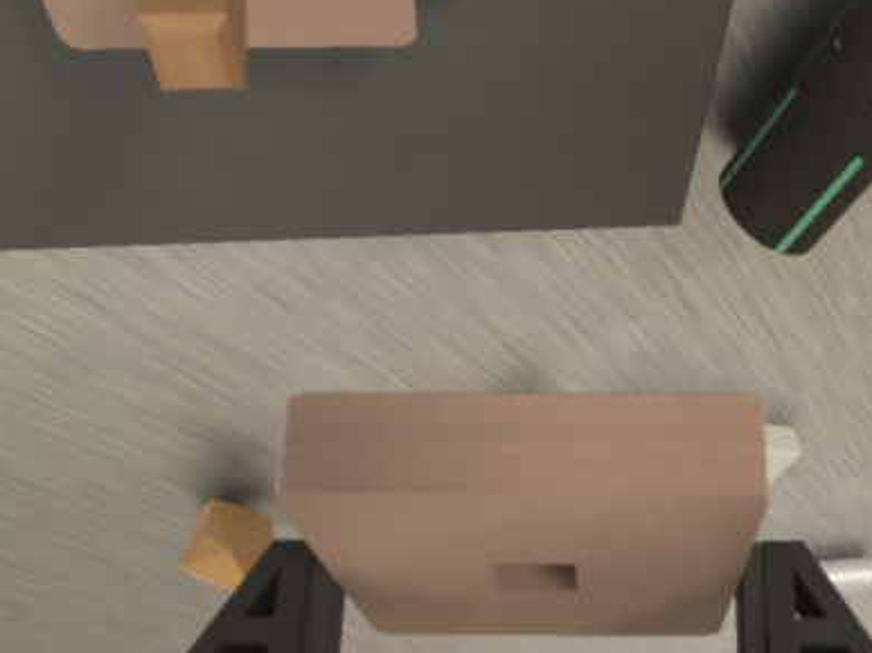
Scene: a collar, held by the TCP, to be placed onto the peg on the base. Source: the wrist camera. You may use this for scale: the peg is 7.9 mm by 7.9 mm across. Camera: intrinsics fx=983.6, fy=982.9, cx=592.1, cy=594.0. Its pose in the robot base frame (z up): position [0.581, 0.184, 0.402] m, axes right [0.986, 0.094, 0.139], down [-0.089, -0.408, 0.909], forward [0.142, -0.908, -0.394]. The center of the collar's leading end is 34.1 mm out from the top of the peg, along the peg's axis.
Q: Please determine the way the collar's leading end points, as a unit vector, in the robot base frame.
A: [0.14, 0.09, -0.99]

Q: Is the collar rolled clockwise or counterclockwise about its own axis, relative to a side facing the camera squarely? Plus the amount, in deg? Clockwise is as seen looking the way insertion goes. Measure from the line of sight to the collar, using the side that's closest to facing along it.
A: Counterclockwise, 4°

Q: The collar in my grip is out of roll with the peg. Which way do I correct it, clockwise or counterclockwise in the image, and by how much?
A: Clockwise, by 7°.

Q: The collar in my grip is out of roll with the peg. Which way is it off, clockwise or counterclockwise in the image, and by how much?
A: Counterclockwise, by 7°.

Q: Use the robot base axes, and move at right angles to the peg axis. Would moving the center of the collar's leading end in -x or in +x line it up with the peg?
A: -x

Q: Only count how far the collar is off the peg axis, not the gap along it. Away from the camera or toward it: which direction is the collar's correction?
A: Toward the camera.

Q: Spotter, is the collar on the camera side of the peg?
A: No

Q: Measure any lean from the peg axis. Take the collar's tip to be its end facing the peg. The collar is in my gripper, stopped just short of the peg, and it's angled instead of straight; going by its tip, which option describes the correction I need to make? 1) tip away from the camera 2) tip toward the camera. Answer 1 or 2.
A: 1

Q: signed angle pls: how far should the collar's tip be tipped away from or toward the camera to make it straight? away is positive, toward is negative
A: +6°

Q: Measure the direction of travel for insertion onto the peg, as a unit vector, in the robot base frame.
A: [0.00, 0.00, -1.00]

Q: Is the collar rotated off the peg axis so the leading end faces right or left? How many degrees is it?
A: Right, 8°

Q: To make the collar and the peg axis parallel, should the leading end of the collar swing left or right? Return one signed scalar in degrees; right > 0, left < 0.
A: -8

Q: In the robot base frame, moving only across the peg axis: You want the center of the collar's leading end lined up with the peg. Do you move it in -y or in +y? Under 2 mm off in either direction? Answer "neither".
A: +y

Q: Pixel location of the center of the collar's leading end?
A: (538, 493)

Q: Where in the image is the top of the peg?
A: (193, 61)

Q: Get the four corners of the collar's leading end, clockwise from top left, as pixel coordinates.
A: (280, 391), (767, 390), (715, 562), (384, 562)

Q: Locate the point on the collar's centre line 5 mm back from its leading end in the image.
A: (537, 535)

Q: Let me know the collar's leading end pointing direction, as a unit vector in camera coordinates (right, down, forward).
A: [0.01, -0.95, 0.32]

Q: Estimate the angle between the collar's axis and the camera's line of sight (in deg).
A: 65°

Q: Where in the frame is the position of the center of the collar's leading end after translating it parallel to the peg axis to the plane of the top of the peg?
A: (506, 251)
